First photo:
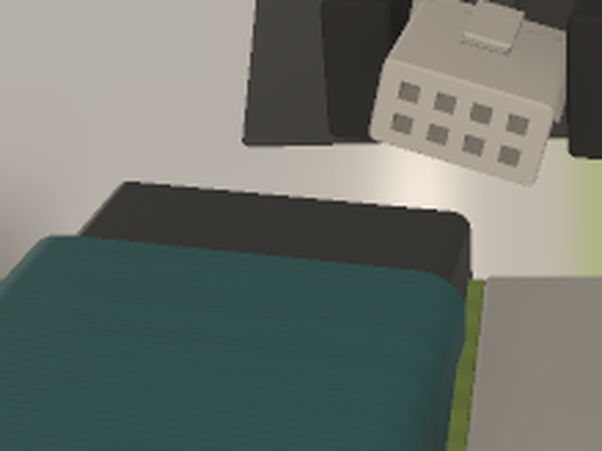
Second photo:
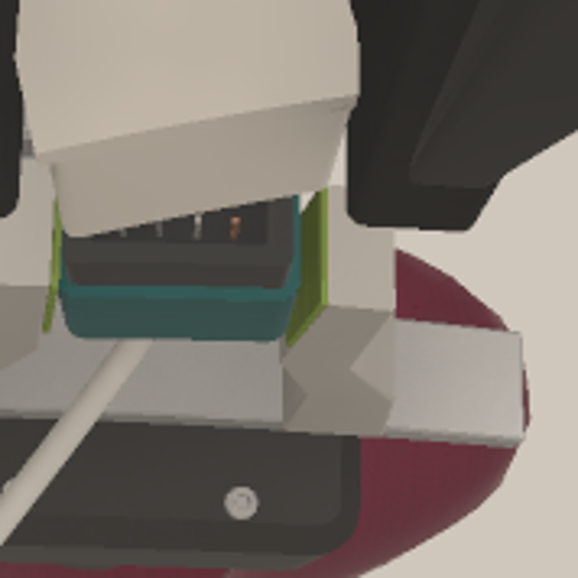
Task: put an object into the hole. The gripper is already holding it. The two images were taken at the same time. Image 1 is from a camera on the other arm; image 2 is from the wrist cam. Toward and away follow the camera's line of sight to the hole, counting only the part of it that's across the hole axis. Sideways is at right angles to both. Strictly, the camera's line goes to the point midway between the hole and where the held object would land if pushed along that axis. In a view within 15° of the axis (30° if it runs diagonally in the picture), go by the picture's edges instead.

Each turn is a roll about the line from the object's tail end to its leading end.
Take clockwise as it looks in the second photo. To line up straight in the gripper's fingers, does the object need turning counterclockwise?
No
